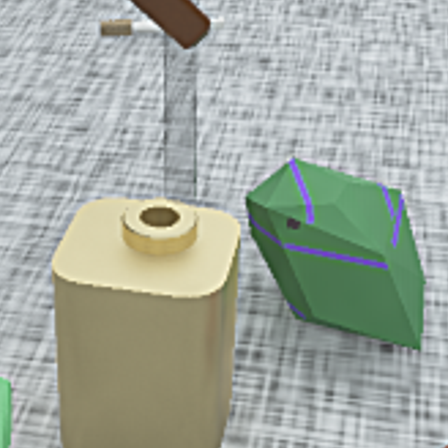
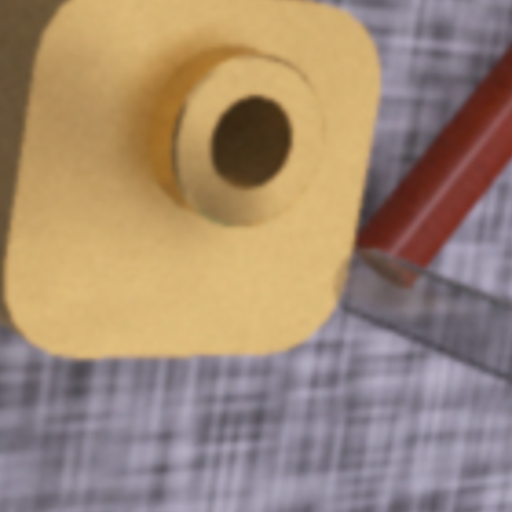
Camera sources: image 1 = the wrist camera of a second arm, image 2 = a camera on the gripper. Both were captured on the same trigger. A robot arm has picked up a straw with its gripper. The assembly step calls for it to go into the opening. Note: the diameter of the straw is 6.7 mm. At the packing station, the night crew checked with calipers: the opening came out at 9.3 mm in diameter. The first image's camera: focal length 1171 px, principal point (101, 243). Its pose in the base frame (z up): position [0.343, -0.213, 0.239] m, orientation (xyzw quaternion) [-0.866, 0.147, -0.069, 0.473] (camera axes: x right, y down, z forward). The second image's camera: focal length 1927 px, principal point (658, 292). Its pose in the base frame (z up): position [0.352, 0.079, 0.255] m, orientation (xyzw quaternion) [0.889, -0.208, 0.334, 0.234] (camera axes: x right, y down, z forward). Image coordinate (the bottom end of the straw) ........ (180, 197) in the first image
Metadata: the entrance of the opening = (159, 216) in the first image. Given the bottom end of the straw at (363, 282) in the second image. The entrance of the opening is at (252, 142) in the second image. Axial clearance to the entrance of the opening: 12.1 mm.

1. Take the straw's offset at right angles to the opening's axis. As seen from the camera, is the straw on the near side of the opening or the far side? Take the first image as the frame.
near
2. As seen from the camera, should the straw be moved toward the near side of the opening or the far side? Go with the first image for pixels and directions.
far
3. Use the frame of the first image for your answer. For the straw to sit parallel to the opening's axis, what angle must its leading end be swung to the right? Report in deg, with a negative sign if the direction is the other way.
-1
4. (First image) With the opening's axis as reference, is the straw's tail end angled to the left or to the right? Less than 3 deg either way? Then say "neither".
neither
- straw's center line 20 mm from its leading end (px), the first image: (180, 109)
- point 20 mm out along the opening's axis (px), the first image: (160, 137)
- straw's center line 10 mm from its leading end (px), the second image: (425, 308)
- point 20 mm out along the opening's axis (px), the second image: (375, 193)
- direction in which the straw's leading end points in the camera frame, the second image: [-0.68, -0.24, 0.69]
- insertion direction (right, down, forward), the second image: [-0.69, -0.28, 0.67]
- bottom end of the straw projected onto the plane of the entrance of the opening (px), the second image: (291, 248)
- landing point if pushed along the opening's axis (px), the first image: (179, 245)
